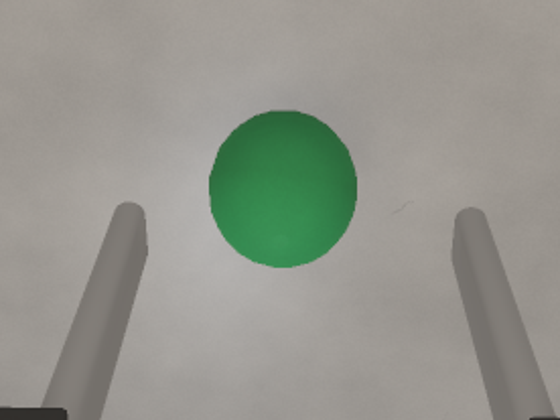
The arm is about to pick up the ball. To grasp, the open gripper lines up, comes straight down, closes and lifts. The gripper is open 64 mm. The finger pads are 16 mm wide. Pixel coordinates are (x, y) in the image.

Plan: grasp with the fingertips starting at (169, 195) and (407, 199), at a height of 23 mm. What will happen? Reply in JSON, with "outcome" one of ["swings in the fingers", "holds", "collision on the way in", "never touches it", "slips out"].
{"outcome": "holds"}
